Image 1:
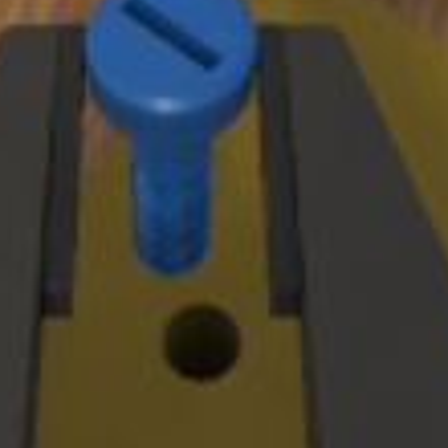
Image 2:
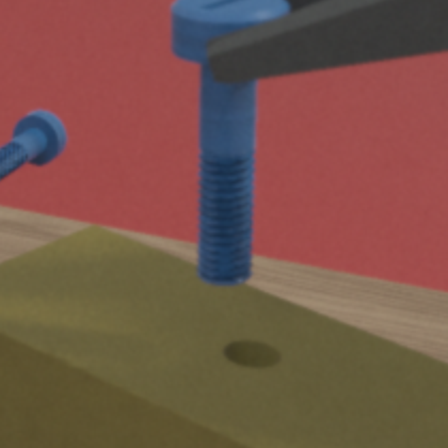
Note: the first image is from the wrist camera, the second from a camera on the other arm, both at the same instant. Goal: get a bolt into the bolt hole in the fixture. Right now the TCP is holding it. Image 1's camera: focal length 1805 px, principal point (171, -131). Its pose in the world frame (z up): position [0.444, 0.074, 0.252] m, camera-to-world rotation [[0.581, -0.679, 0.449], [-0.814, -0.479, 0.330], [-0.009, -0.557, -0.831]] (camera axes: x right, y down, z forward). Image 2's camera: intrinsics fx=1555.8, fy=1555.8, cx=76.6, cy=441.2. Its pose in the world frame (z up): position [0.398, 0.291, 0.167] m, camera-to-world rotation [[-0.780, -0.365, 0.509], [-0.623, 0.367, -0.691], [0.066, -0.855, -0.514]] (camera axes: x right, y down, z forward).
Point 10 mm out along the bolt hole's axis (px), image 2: (260, 292)
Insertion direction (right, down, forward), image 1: [0.01, 0.56, 0.83]
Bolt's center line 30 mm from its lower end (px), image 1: (171, 86)
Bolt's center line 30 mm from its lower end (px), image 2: (228, 66)
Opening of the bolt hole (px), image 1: (201, 342)
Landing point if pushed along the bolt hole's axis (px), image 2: (213, 360)
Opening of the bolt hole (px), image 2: (252, 354)
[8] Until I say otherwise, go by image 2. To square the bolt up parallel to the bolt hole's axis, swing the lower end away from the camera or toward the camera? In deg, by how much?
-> 0°
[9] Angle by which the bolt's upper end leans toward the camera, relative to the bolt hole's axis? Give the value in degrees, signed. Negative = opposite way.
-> 0
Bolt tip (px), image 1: (171, 243)
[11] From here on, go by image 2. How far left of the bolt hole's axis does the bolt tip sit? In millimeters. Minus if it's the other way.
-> 5.4
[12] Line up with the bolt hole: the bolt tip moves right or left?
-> Right
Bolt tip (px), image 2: (224, 275)
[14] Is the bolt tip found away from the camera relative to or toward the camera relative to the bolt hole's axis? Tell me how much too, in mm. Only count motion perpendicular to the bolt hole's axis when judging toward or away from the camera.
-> Toward, 3.7 mm
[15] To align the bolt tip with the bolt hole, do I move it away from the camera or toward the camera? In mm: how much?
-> Away, 3.7 mm
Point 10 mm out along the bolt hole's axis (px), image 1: (202, 309)
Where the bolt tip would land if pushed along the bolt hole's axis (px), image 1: (172, 291)
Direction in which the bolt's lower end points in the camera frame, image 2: [0.03, 0.86, 0.50]
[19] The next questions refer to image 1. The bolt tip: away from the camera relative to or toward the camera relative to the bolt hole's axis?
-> Away
